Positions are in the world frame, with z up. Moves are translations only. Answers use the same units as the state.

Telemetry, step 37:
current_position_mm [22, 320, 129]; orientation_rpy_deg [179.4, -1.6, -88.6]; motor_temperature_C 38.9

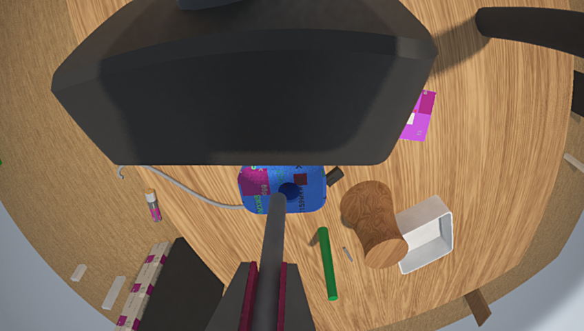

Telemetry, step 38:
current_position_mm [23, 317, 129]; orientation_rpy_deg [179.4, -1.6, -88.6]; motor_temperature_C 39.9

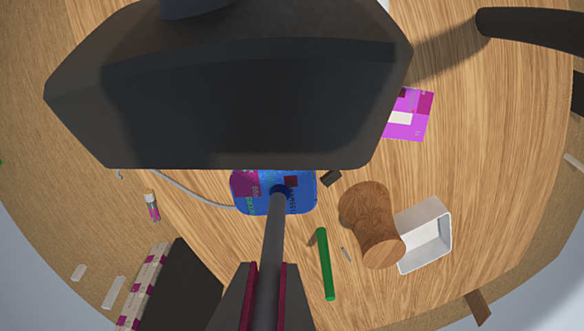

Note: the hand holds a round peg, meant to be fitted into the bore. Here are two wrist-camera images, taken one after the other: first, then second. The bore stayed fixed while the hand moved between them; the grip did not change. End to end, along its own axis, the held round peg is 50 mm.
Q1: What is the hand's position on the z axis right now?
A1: 129 mm

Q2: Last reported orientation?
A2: [179.4, -1.6, -88.6]

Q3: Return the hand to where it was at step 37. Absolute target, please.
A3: [22, 320, 129]
